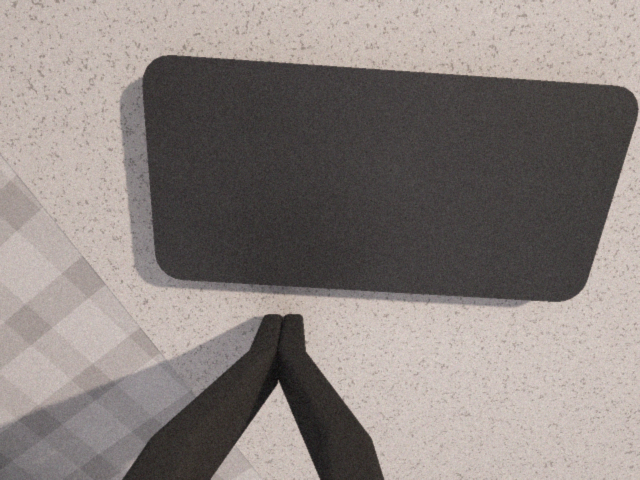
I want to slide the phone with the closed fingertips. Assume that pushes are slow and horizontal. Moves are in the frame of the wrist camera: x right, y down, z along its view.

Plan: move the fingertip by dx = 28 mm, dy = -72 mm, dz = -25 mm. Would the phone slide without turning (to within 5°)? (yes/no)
no
